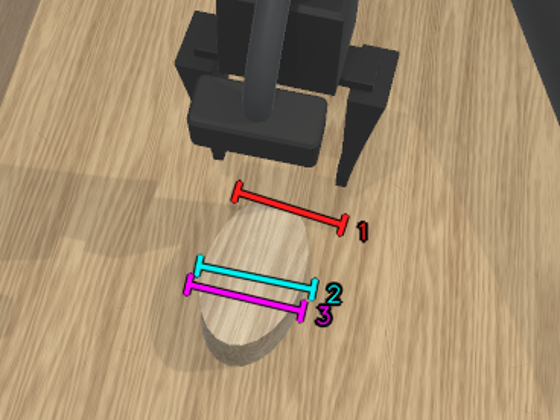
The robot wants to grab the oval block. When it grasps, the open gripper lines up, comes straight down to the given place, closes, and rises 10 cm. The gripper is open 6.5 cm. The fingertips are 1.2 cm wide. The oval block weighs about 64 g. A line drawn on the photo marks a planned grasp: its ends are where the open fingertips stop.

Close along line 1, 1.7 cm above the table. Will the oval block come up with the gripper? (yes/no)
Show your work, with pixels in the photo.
Open fingertips: [236, 191] and [342, 225]
Way in: clear.
The fingers overlap it by 0.8 cm from their tips.
They meet a corner or a slope.
That's too steep for friction to hold.
Answer: no
